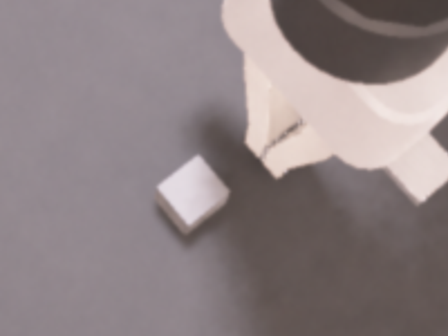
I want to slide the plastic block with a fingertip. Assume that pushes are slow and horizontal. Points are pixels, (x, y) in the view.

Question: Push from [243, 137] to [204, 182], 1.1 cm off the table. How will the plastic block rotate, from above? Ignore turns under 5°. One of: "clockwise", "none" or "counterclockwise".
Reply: none
